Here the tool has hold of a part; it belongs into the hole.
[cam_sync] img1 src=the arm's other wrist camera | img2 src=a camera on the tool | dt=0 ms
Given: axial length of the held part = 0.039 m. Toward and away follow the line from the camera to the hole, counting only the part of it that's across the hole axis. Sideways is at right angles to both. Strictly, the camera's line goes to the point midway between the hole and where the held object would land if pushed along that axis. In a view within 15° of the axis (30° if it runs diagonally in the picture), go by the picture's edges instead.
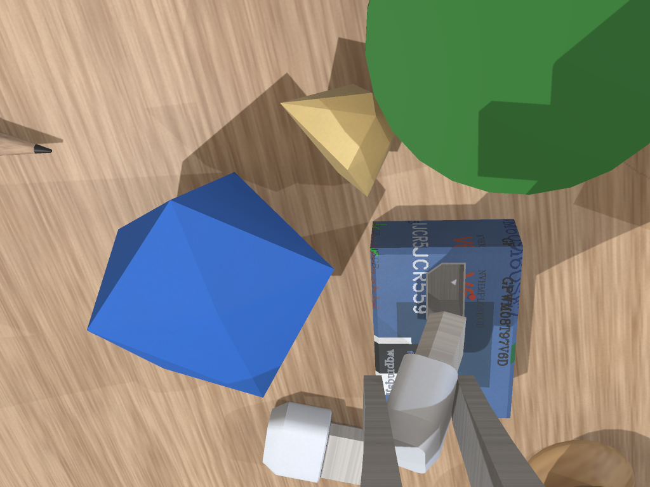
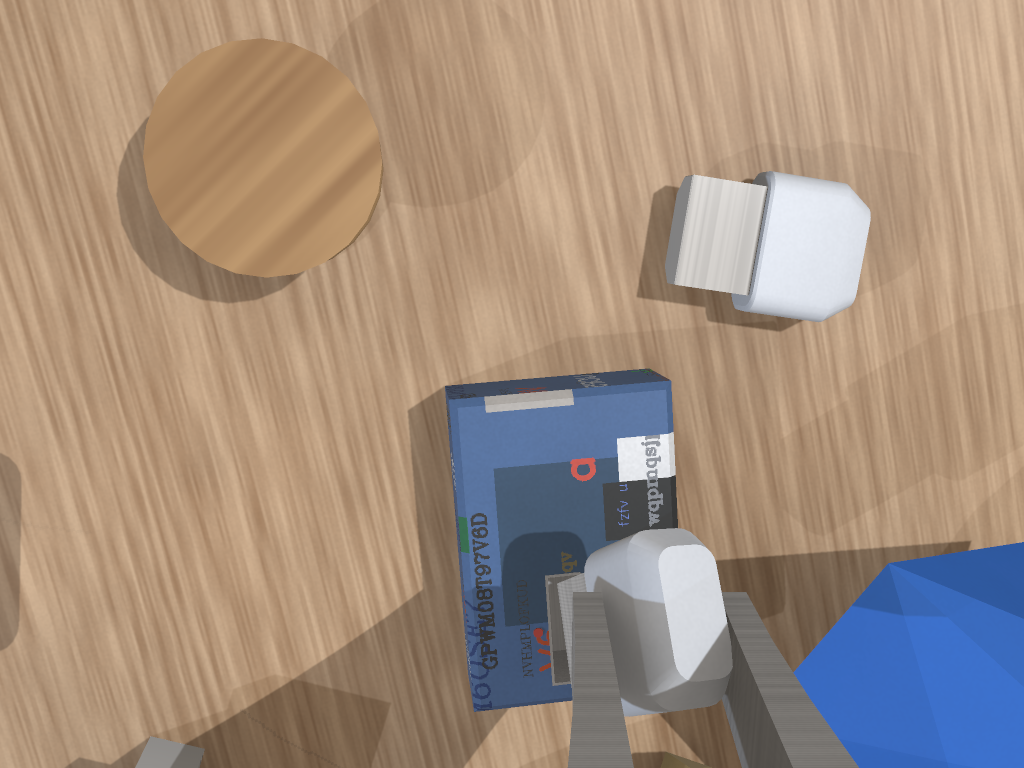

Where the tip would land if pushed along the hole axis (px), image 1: (444, 304)
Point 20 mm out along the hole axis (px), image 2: (594, 667)
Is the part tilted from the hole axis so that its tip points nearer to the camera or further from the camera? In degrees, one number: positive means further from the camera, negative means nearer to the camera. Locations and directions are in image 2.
20
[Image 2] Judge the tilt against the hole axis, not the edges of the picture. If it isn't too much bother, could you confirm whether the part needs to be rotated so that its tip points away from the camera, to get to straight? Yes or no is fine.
No
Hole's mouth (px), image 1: (445, 296)
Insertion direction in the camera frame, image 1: [0.11, -0.46, 0.88]
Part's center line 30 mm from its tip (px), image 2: (666, 619)
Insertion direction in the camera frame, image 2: [-0.11, -0.15, 0.98]
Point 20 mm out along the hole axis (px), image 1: (449, 333)
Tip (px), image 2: (589, 640)
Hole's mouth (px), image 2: (577, 628)
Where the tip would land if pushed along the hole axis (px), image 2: (576, 614)
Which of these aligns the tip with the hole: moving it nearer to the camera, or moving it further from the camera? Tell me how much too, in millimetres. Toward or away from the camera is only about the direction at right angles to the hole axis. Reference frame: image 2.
Further, 3 mm
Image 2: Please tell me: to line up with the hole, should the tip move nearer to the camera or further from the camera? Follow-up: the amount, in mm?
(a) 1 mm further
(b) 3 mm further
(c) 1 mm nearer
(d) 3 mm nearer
b
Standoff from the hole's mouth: 14 mm
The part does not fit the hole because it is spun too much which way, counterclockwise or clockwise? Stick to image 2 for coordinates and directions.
clockwise
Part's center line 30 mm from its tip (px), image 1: (416, 423)
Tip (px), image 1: (447, 331)
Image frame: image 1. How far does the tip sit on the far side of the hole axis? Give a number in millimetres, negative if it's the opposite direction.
3
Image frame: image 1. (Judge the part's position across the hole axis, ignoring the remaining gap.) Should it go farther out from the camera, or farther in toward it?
Farther in toward the camera, 3 mm.
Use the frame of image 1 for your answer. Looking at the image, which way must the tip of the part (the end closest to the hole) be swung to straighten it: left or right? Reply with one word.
left
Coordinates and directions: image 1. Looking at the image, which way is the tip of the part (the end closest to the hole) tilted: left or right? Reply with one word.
right
